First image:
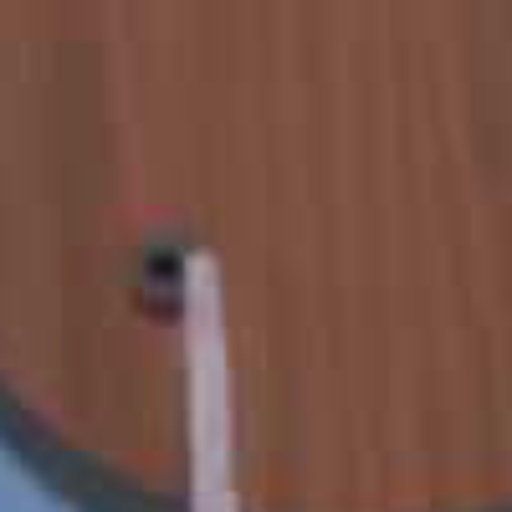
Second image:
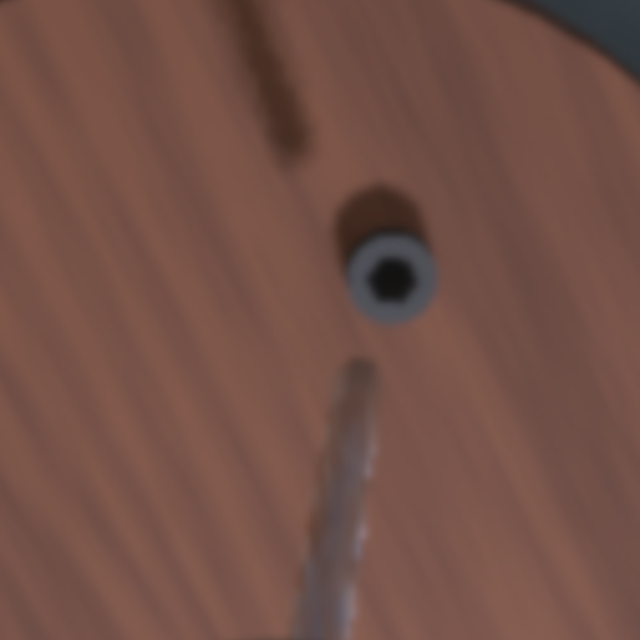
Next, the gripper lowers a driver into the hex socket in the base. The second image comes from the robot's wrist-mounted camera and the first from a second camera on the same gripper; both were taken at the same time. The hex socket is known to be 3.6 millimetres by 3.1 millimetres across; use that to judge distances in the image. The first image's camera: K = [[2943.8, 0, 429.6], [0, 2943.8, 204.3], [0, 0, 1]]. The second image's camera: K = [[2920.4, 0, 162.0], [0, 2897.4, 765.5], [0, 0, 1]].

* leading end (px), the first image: (202, 266)
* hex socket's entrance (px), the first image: (164, 270)
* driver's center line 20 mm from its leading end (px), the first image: (206, 353)
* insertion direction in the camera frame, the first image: [0.00, -0.29, 0.96]
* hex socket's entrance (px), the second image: (392, 280)
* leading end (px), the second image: (358, 377)
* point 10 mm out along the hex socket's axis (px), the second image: (403, 321)
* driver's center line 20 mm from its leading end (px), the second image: (344, 471)
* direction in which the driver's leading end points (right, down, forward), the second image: [0.10, -0.40, 0.91]
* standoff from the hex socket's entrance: 8.0 mm
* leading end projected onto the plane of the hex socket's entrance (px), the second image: (351, 342)
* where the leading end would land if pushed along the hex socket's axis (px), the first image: (208, 239)

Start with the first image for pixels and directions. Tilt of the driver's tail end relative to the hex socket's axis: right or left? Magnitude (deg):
6° right

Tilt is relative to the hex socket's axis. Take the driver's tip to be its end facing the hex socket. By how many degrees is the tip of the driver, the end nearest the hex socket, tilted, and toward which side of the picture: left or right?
6° to the left

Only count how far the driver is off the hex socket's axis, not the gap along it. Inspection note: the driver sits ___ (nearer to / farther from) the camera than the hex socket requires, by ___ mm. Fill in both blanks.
Nearer to, 4.0 mm

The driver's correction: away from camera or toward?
Away from the camera.

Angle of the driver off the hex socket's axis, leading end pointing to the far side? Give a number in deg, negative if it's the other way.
-2

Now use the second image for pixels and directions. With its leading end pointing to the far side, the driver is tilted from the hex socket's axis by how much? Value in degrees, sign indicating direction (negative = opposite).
2

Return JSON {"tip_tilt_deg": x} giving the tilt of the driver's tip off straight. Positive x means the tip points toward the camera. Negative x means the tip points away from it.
{"tip_tilt_deg": -2}
